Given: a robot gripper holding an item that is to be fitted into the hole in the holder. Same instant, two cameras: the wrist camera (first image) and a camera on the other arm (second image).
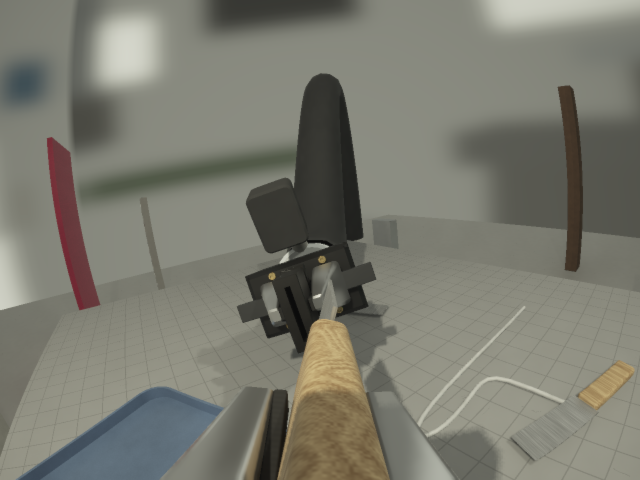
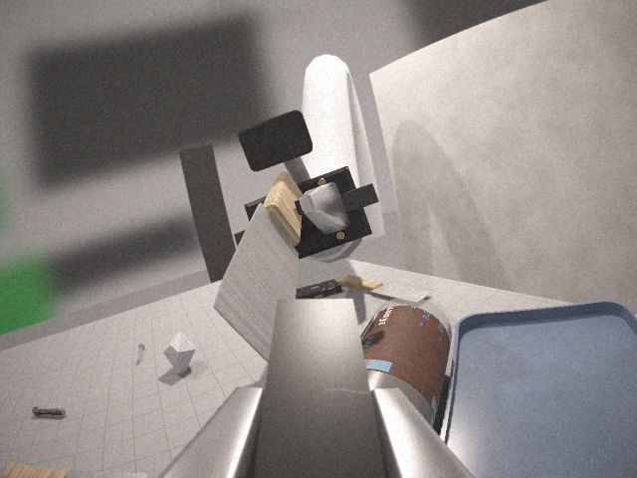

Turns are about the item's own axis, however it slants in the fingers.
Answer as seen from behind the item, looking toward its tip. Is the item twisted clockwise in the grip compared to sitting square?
Yes
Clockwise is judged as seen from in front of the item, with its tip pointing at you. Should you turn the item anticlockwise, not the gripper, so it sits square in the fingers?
No
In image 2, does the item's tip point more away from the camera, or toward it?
Toward
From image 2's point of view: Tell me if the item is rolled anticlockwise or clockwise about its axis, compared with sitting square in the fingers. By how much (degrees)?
11.8° anticlockwise
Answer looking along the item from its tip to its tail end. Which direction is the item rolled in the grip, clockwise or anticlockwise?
Anticlockwise
